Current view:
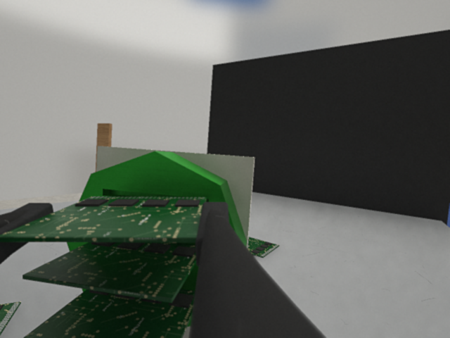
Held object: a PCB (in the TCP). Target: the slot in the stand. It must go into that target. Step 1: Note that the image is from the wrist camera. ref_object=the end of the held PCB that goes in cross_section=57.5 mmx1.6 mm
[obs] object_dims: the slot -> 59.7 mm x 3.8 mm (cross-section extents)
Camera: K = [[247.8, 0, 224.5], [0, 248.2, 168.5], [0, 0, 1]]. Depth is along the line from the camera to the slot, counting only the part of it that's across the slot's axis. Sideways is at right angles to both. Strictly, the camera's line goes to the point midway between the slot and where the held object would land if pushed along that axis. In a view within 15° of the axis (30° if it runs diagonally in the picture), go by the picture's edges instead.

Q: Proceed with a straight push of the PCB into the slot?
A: No. Tilt the PCB's tail end 7° up in the image and 7° farther from the camera, pivoting on its leading end. Roll it 3° clockwise, as seen from its tail end. Shift the PCB 1.2 mm farther from the camera. Then slide it straight in.

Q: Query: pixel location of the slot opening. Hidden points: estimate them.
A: (154,197)

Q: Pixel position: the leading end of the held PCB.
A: (149,198)

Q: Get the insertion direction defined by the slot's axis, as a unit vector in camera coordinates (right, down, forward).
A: [0.14, -0.05, 0.99]

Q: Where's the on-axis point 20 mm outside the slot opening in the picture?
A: (135,204)

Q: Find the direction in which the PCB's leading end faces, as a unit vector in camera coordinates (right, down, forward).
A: [-0.02, -0.11, 0.99]

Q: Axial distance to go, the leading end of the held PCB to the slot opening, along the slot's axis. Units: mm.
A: 7.8 mm

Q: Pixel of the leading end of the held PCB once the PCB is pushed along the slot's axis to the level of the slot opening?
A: (155,195)
